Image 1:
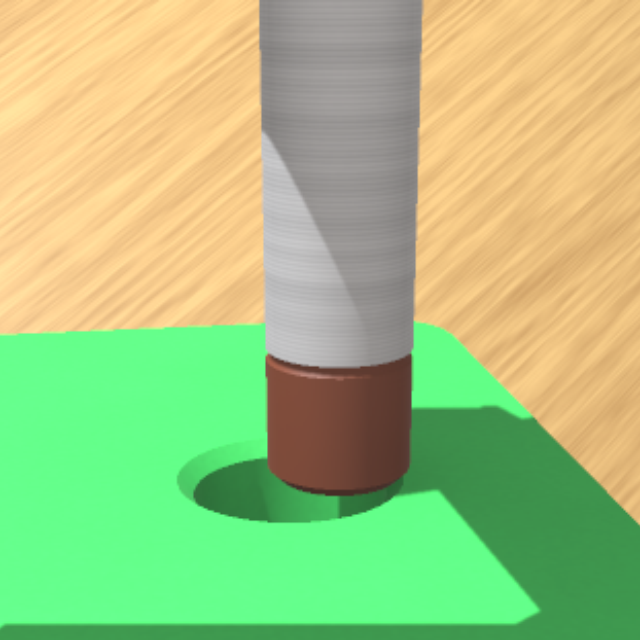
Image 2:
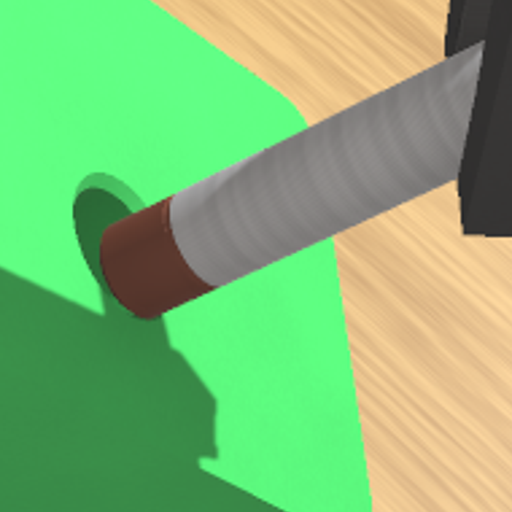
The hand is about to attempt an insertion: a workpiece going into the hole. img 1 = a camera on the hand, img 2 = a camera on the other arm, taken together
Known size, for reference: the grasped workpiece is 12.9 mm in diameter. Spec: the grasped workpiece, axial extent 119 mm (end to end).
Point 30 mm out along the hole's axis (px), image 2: (317, 153)
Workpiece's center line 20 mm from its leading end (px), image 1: (339, 253)
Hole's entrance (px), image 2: (124, 246)
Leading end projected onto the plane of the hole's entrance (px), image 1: (338, 475)
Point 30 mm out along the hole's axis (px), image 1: (289, 135)
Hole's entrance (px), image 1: (290, 476)
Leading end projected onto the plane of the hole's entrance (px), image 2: (125, 274)
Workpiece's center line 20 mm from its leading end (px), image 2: (254, 213)
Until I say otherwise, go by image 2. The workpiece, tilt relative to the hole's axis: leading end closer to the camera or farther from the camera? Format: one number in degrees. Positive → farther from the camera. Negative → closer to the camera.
-1
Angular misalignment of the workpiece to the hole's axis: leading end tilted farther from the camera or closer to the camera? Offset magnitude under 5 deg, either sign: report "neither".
neither
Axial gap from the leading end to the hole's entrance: 0 mm
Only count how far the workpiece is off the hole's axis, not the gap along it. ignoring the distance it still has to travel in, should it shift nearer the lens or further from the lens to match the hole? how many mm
further from the lens, 3 mm
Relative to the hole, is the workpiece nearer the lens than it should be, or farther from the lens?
Nearer
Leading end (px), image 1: (338, 472)
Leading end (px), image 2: (126, 274)
